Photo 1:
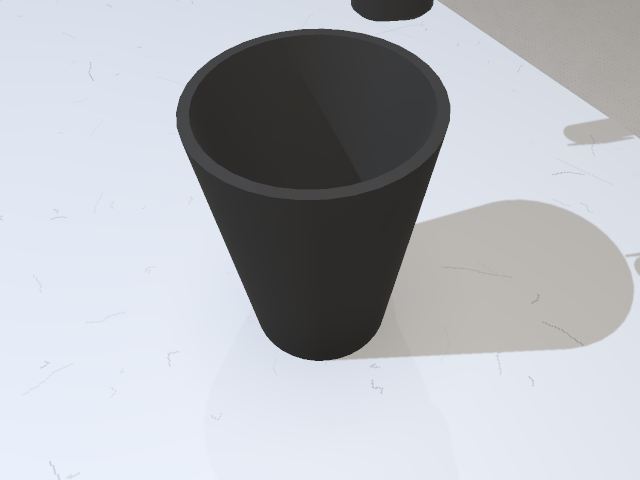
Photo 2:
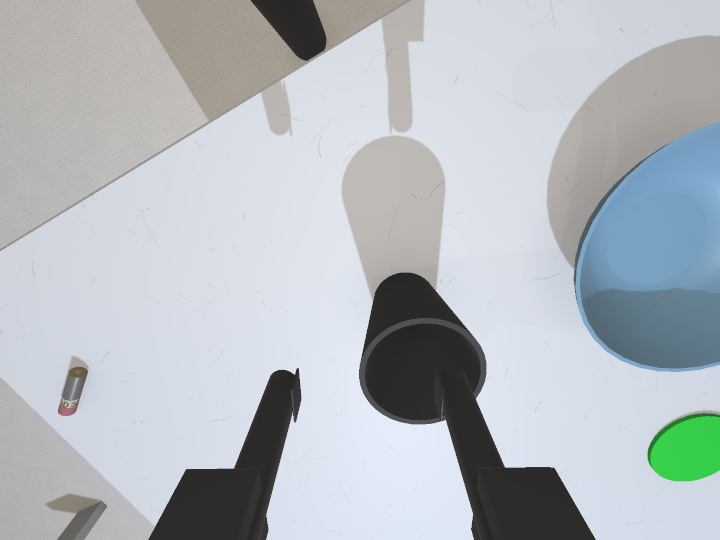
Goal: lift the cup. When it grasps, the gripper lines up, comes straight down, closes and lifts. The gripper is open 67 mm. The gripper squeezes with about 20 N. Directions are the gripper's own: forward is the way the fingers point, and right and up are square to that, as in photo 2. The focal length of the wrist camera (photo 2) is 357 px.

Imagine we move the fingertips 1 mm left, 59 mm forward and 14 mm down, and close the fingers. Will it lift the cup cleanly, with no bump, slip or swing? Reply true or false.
true

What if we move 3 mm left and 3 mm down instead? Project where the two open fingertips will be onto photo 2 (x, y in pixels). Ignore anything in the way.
(294, 387) and (428, 386)

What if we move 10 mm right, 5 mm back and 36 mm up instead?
(314, 324) and (463, 322)
